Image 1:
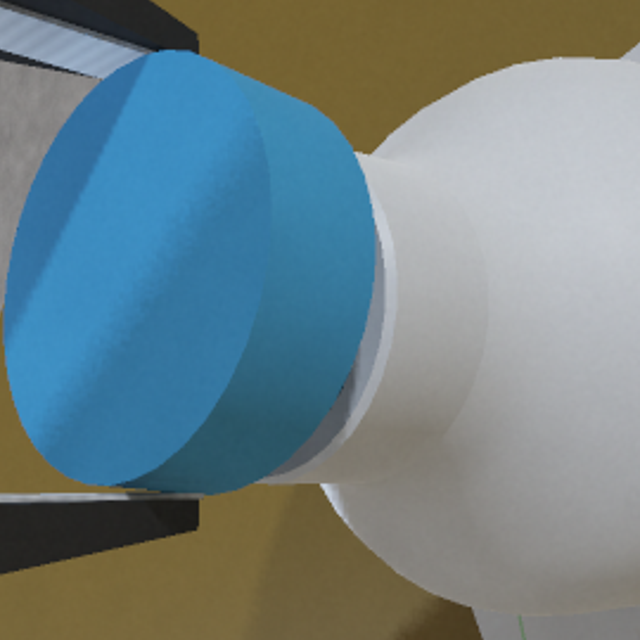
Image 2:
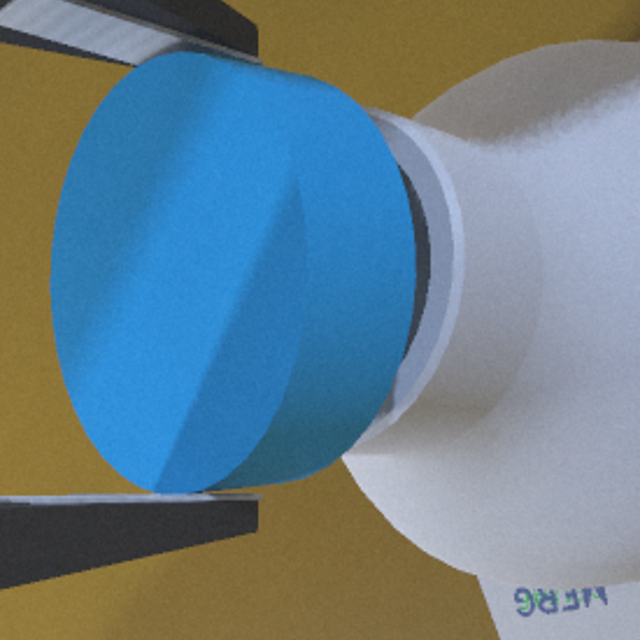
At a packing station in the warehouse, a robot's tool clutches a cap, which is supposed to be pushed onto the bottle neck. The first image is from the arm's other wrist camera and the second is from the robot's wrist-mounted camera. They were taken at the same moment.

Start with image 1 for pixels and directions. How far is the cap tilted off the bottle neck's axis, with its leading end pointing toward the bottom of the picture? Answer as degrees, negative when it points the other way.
+5
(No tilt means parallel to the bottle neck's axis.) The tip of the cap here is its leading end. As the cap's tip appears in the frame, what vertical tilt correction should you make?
Tip tilted up
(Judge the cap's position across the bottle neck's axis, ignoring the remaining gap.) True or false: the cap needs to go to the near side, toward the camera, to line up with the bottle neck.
False
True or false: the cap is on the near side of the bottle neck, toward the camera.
True
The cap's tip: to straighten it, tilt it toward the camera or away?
Toward, by 2°.
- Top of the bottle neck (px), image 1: (259,314)
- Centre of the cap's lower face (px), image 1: (217,297)
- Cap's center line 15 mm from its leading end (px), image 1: (124,273)
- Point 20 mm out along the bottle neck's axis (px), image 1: (136,299)
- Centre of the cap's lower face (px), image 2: (262,285)
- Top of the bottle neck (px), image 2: (313,282)
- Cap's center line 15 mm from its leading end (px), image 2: (167,281)
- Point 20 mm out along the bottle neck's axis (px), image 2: (199,261)
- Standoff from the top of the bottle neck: 8.3 mm
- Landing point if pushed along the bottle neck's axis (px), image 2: (306,292)
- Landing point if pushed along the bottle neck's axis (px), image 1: (265,303)
